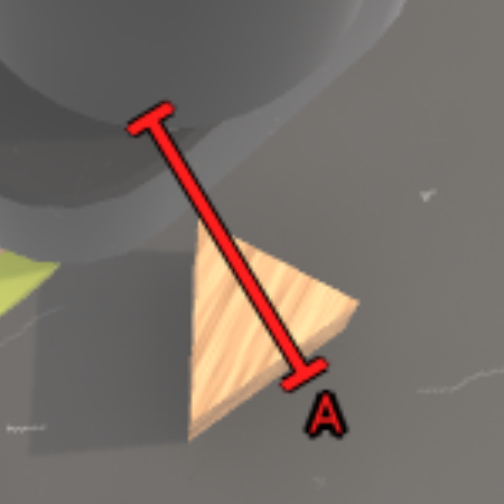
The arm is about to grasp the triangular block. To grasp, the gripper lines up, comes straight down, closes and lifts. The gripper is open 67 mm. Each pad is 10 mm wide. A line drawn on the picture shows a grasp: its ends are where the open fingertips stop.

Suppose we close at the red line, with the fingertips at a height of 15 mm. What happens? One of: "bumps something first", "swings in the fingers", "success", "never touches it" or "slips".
success
